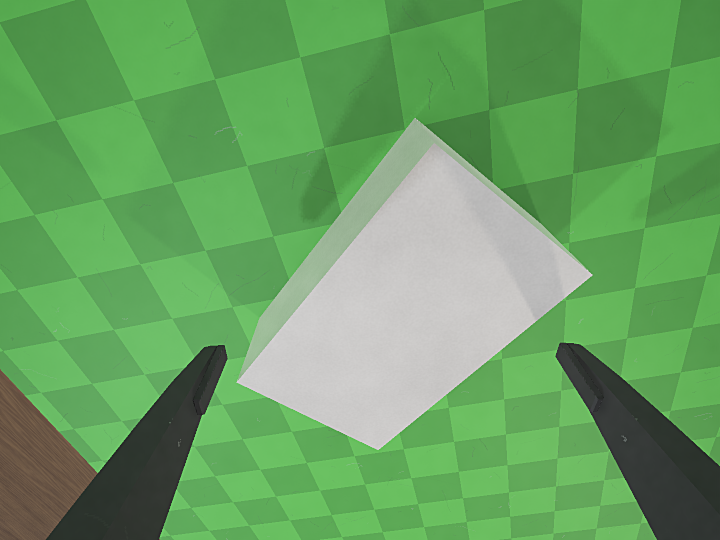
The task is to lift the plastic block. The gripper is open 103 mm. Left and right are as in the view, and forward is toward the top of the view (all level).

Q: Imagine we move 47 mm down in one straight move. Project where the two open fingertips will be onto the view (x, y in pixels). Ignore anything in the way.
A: (259, 274) and (507, 272)

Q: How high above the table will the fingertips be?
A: -11 mm

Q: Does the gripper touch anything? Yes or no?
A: Yes
